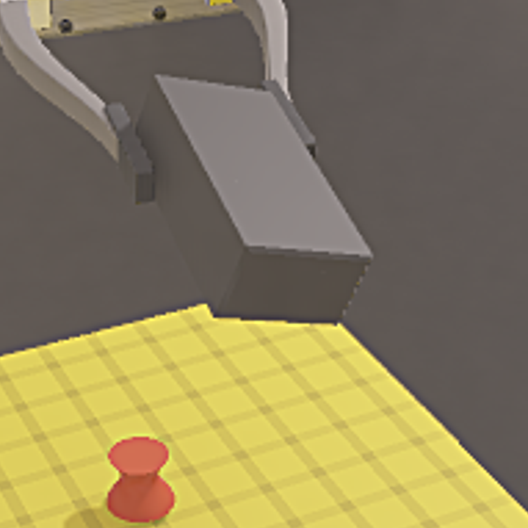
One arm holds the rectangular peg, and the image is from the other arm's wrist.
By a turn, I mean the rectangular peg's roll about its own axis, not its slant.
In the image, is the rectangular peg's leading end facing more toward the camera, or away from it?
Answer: toward
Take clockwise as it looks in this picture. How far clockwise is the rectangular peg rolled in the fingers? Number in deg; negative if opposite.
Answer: 18
